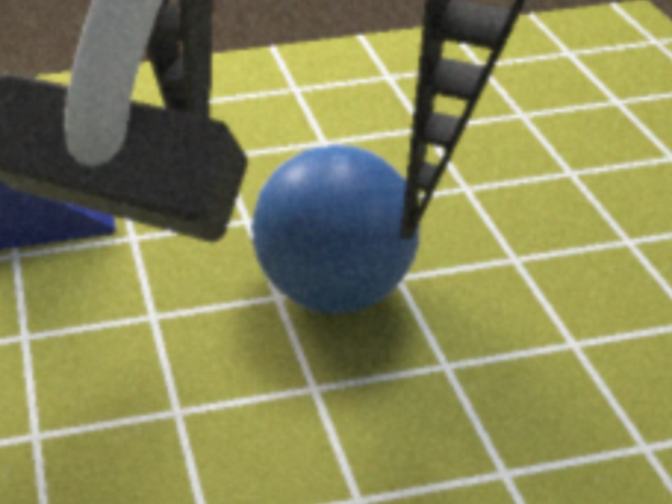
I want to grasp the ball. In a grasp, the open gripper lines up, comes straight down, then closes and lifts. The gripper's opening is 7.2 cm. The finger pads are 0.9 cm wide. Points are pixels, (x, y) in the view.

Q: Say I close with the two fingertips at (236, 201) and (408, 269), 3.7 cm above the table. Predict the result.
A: It's held firmly, and lifts cleanly.
